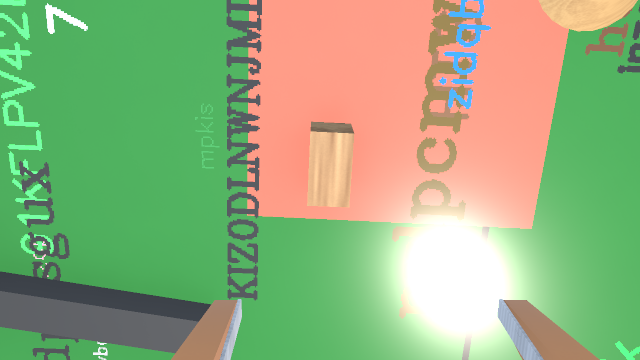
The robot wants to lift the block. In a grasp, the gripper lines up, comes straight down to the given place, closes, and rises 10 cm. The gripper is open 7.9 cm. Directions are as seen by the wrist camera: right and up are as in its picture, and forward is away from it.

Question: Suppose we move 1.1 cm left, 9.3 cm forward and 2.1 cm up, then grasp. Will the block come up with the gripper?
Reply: No.

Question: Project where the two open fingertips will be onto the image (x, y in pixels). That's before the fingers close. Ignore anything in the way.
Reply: [248, 216] and [407, 216]

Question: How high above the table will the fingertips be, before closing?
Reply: 1.7 cm
